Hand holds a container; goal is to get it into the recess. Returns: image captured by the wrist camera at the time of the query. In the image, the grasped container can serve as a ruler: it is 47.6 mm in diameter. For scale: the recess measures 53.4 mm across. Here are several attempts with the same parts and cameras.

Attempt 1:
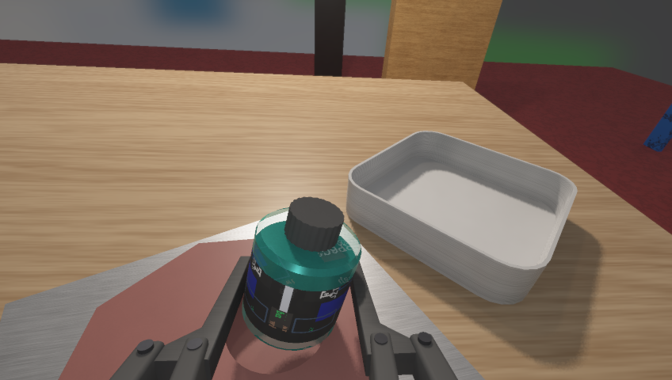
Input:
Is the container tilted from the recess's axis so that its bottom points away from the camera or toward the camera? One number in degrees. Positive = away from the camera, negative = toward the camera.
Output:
-5.5
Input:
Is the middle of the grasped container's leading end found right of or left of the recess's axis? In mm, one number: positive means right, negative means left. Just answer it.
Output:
+6.7
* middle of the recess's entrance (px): (277, 319)
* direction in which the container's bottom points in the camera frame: [-0.26, 0.86, 0.43]

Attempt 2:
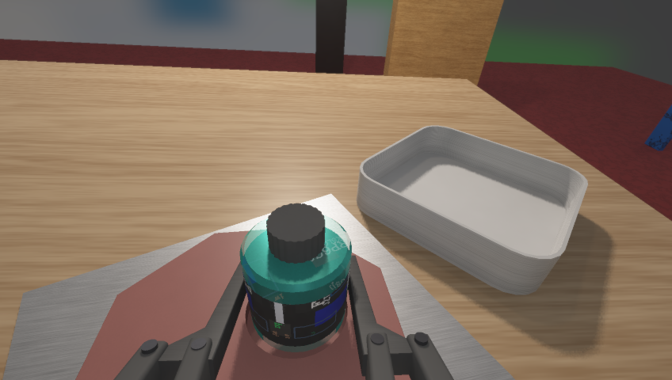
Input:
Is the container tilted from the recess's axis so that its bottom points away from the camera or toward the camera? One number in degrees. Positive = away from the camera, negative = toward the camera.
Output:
0.0
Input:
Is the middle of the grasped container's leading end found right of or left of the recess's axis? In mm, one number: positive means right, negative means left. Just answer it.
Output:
+1.0
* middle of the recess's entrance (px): (297, 306)
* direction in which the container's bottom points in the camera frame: [-0.05, 0.82, 0.58]

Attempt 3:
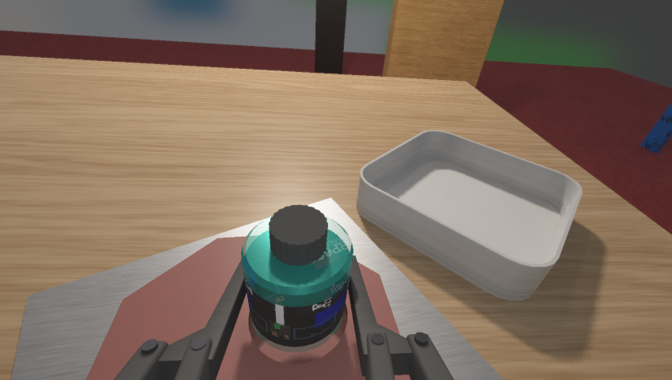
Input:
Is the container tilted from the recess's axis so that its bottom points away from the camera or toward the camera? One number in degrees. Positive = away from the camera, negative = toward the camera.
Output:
+0.7
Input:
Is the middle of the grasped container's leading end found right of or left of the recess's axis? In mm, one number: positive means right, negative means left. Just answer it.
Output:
-0.4
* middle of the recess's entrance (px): (299, 312)
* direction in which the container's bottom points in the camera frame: [-0.08, 0.80, 0.59]

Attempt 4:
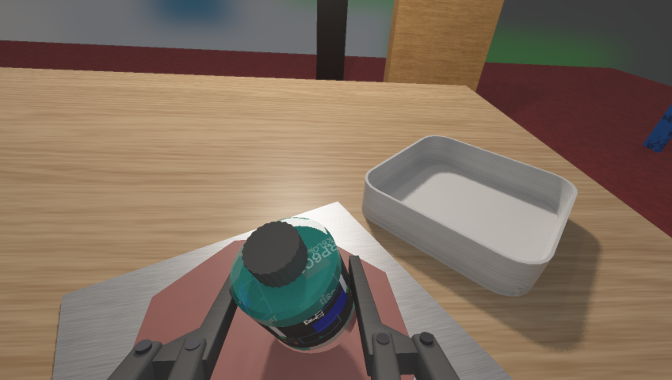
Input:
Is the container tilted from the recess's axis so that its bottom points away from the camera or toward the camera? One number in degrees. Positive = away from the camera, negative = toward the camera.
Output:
+12.5
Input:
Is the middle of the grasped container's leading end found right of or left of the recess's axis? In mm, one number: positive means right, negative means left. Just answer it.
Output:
0.0
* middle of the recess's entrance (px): (312, 307)
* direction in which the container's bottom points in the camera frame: [0.21, 0.65, 0.73]

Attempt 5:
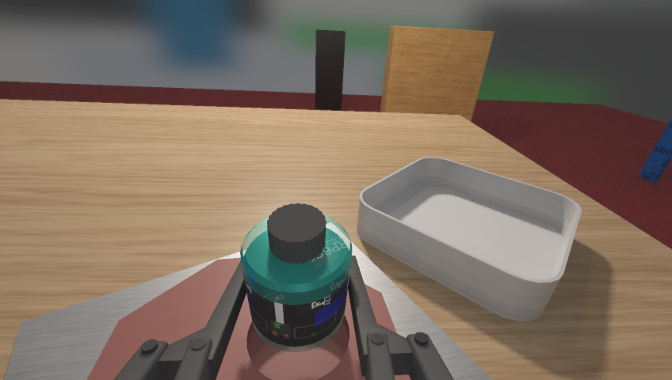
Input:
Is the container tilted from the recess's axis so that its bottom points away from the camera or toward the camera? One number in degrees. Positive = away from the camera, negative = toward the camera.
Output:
+6.7
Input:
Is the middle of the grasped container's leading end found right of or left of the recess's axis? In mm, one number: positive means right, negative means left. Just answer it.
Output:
+0.2
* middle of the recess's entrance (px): (299, 331)
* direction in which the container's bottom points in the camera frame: [-0.06, 0.81, 0.58]
